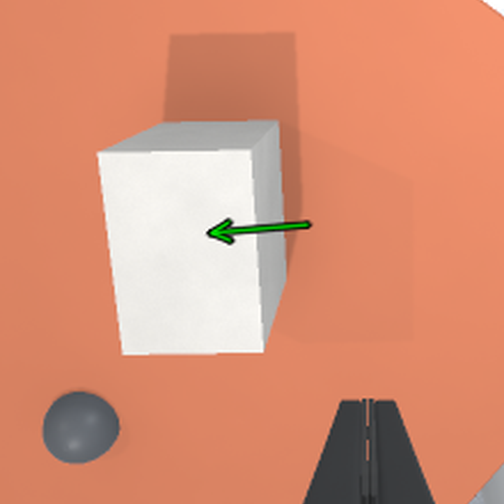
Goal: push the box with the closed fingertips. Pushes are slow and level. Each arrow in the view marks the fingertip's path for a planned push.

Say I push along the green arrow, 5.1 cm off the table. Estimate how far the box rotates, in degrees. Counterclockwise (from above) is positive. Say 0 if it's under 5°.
0
